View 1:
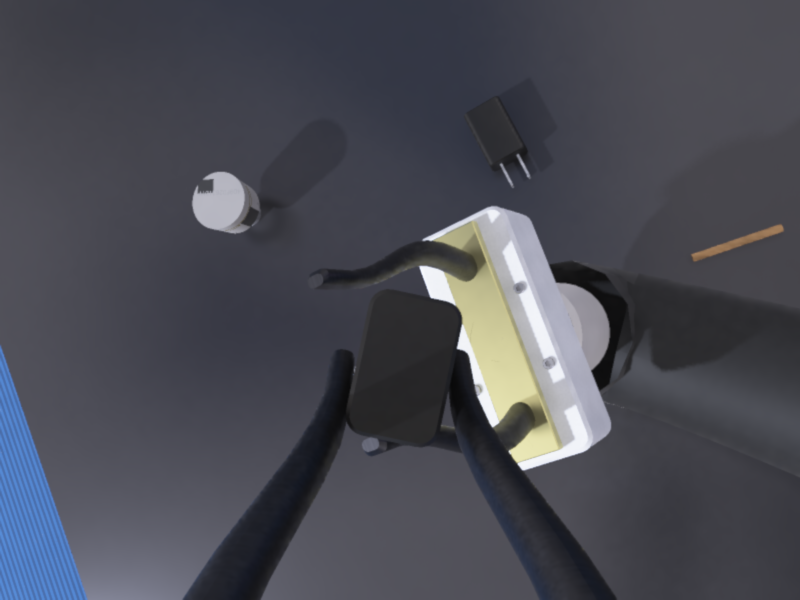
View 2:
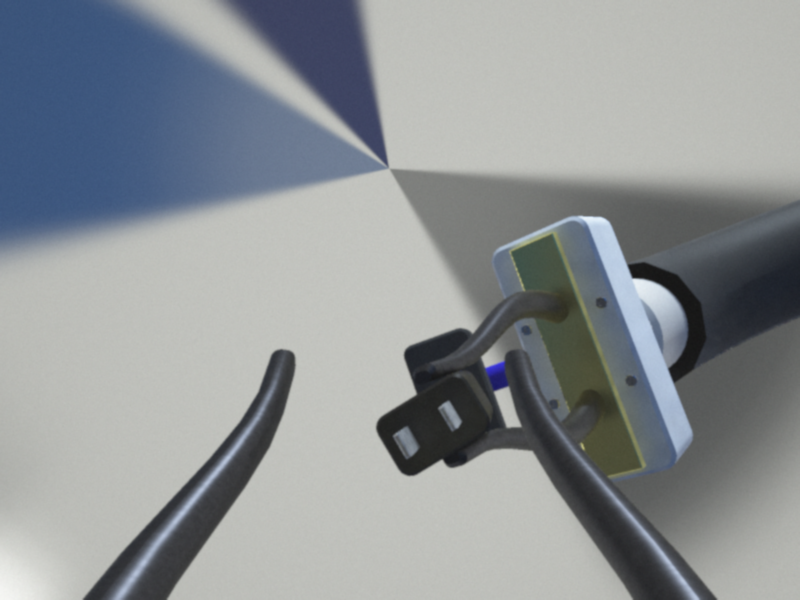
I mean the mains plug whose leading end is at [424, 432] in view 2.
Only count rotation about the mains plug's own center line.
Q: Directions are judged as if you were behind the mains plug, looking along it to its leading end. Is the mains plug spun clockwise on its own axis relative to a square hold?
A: yes

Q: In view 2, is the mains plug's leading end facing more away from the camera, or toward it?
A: toward
